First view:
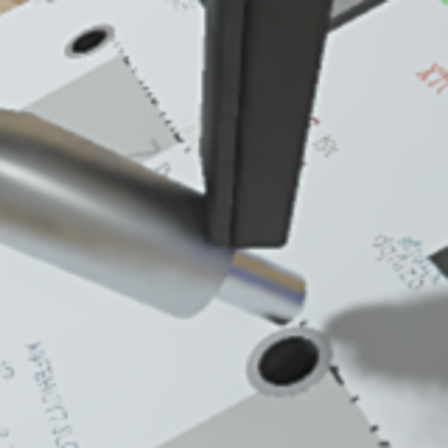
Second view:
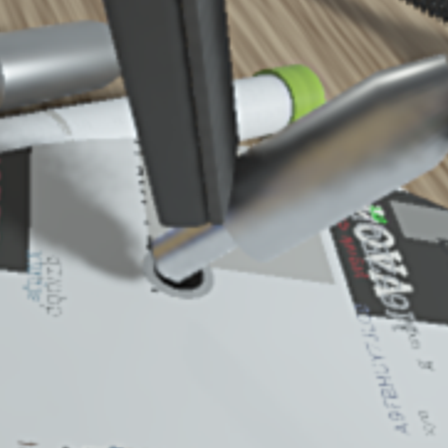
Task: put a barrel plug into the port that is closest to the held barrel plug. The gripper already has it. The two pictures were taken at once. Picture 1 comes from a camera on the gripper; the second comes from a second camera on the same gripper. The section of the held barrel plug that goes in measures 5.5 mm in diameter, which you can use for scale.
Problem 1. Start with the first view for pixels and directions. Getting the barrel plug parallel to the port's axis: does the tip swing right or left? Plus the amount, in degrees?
34° left
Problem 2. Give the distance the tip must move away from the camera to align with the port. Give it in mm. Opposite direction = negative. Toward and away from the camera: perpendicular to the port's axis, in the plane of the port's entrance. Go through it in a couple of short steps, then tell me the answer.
The first view: tip at (294, 302), port at (288, 361)
The second view: tip at (162, 261), port at (178, 272)
Let g be the gap along the axis, d the offset away from the first view's camera, and s the offset to the right in the first view
s ≈ 3.1 mm
In the first view it looks 4.7 mm out along the axis: 0.71 g + 0.71 d - 0.01 s = 4.7
In the second view it looks 0.4 mm out along the axis: 0.77 g - 0.61 d - 0.18 s = 0.4
Solving: g = 3.6 mm, d = 3.0 mm
Answer: -3.0
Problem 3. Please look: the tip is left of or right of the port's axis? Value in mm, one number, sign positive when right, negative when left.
3.1
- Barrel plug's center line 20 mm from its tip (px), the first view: (119, 224)
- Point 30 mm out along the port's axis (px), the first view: (168, 125)
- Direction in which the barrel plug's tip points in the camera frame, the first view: [0.85, 0.40, 0.33]
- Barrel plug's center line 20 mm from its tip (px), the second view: (310, 174)
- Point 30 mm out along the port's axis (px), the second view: (267, 60)
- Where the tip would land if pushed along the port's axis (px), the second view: (153, 285)
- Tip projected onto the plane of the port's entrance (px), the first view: (307, 327)
